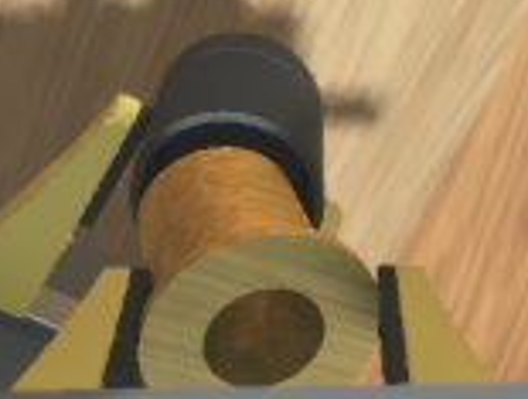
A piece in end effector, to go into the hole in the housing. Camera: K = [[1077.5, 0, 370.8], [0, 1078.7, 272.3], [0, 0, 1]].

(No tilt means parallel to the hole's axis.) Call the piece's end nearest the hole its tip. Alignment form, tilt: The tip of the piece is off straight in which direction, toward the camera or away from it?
The tip is off straight by 2° toward the camera.

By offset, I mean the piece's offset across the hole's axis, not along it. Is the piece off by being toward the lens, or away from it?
Toward the lens, 2.1 mm.

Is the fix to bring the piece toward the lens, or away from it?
Away from the lens, 2.1 mm.

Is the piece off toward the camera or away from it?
toward

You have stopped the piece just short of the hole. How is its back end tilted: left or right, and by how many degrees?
Right, 16°

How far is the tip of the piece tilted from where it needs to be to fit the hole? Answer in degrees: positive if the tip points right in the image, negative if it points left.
-16°

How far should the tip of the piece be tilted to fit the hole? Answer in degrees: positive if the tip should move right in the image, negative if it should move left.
+16°

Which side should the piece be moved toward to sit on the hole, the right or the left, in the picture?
right
